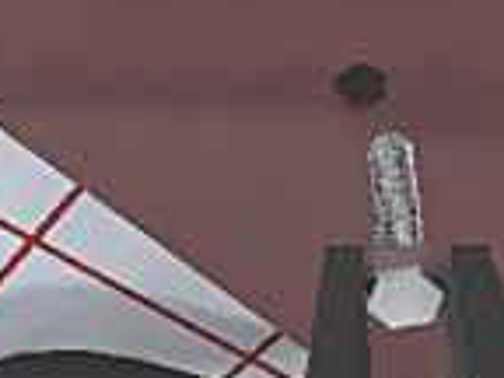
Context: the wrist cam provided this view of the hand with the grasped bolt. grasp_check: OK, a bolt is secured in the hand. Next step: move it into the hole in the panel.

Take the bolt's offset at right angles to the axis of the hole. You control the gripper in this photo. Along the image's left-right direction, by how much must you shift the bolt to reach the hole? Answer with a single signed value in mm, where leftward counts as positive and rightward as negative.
+2.4 mm
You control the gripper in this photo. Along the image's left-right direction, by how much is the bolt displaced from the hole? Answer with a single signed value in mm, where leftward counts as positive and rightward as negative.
-2.4 mm
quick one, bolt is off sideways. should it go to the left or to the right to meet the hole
to the left
